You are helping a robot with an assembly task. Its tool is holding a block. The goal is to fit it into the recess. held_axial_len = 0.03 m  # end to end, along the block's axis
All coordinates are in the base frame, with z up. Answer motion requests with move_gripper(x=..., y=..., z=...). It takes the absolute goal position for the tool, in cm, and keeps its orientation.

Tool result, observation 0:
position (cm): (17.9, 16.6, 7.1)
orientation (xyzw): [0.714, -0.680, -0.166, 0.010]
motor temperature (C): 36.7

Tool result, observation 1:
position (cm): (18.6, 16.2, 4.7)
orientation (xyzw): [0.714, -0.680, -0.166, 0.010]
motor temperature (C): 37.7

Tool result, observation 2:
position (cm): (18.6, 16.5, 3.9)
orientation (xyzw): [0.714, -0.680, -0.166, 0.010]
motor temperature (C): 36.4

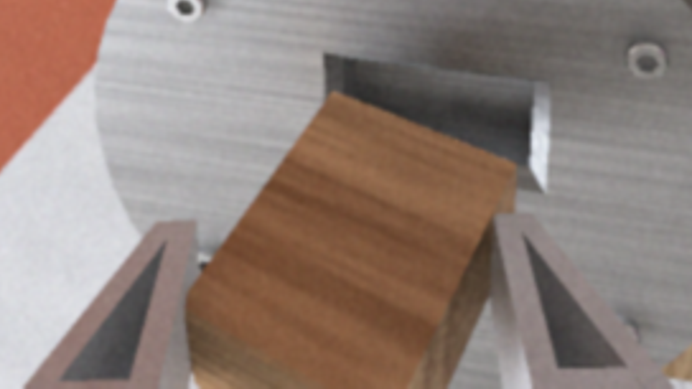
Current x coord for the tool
18.6
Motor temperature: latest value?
36.4 C
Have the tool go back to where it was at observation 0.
move_gripper(x=17.9, y=16.6, z=7.1)
